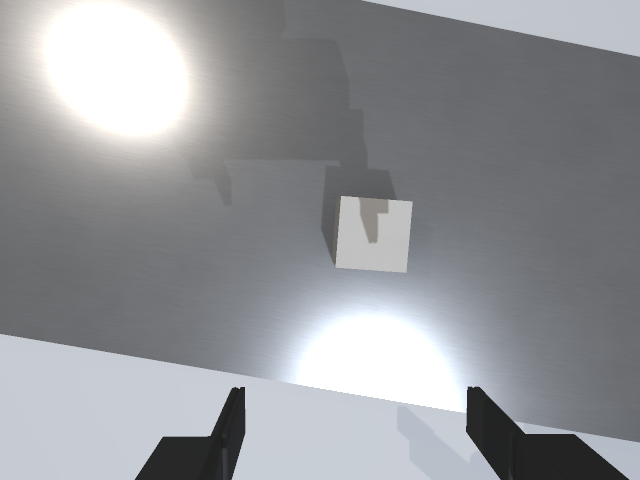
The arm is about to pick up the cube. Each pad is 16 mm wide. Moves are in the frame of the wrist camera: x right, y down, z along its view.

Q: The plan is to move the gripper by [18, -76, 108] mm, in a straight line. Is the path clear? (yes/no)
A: yes

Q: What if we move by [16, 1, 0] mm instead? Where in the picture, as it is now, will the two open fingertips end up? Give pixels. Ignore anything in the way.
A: [293, 412] and [513, 411]

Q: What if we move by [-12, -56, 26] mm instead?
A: [225, 240] and [412, 241]

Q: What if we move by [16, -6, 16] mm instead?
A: [296, 376] and [494, 376]

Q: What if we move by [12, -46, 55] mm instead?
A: [292, 262] and [451, 262]

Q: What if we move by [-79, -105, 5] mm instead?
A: [18, 99] and [235, 102]

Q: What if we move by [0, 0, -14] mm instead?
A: [236, 429] and [482, 428]
